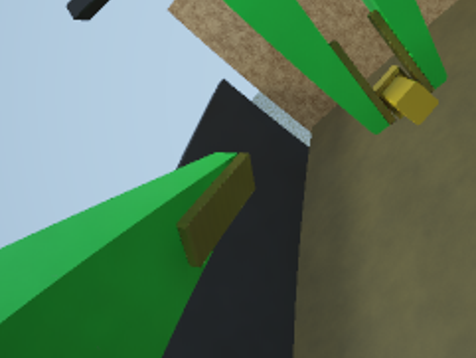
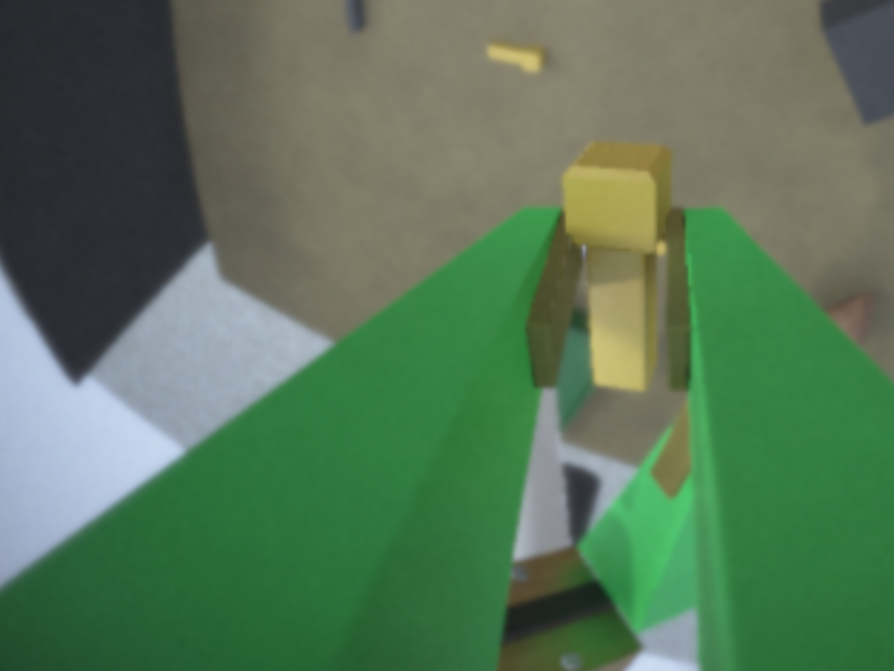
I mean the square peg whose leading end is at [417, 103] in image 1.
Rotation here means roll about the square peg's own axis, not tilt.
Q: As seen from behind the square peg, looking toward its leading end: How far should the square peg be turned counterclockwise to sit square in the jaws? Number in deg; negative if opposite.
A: 11
